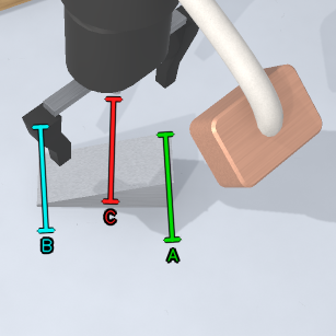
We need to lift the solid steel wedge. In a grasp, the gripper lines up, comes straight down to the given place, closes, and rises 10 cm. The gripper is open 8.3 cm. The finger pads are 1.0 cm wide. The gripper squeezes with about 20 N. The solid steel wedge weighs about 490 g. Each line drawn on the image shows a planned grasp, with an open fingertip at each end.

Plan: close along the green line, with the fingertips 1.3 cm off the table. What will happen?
It's held firmly, and lifts cleanly.
